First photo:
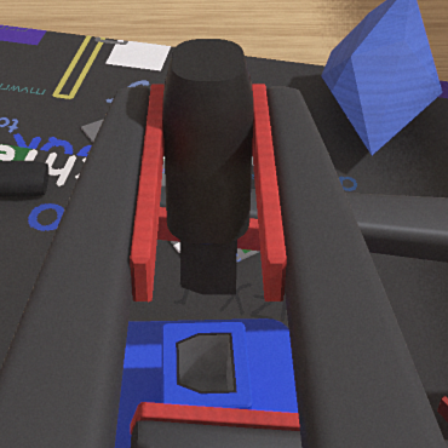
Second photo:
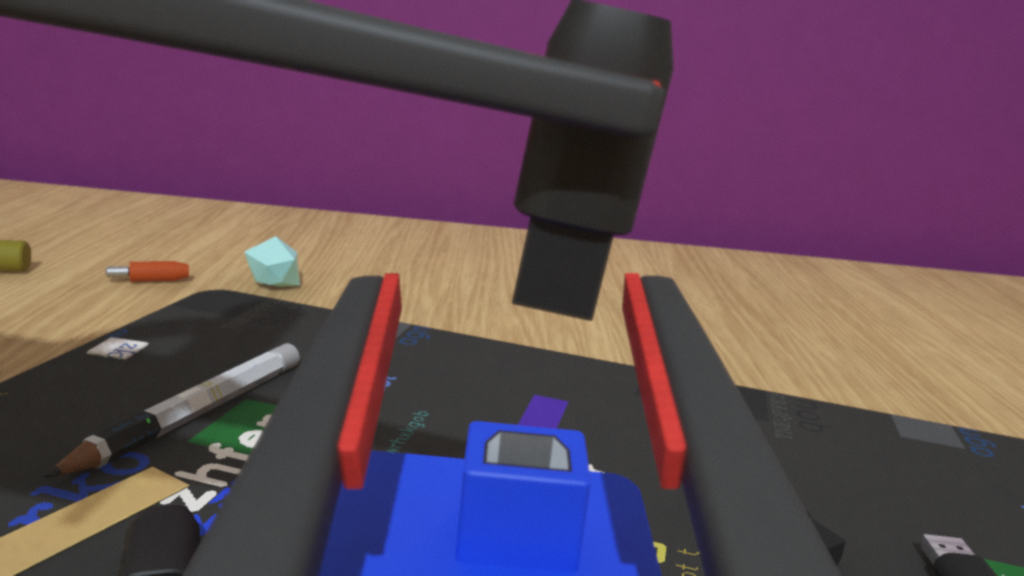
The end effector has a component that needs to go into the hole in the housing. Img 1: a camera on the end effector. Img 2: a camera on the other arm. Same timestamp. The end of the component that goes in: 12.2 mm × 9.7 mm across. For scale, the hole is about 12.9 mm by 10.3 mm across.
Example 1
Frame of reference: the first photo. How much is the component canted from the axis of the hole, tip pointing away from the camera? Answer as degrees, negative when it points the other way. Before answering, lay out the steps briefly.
If it were straight, the component would be seen about 41° from end-on
It's seen about 47° from end-on
Its rear end leans 47 - 41 = 6° further from the camera, so its tip points nearer to the camera
Answer: -6
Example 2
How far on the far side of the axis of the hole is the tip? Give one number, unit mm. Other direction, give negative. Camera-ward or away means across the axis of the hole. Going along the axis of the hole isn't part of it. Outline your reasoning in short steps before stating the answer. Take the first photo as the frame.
The first photo: tip at x=208, y=271, hole at x=205, y=362
The second photo: tip at x=552, y=303, hole at x=527, y=449
Let g be the gap along the axis, d the offset away from the first photo's camera, and s the offset to the right in the first photo
s ≈ -0.2 mm
In the first photo it looks 15.6 mm out along the axis: 0.58 g + 0.81 d = 15.6
In the second photo it looks 22.3 mm out along the axis: 0.88 g - 0.01 d - 0.48 s = 22.3
Solving: g = 25.2 mm, d = 1.2 mm
Answer: 1.2
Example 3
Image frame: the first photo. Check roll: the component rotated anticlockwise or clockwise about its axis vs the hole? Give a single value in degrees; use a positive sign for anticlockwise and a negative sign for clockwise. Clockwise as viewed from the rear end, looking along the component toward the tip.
-3
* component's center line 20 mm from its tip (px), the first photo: x=208, y=181
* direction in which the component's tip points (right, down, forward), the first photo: [0.00, 0.86, 0.51]
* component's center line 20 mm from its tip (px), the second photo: x=581, y=176
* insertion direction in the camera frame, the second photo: [-0.10, 0.95, 0.31]
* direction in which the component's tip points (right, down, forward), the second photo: [-0.20, 0.94, 0.28]
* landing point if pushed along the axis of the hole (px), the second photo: x=534, y=450
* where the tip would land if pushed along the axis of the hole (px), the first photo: x=204, y=357
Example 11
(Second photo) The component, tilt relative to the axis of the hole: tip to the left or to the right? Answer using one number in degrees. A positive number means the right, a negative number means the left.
-6
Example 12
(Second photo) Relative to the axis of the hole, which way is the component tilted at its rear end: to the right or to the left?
right
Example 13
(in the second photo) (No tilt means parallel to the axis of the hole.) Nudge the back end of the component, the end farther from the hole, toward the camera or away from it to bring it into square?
Toward the camera
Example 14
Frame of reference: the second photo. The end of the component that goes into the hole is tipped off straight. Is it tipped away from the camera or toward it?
toward
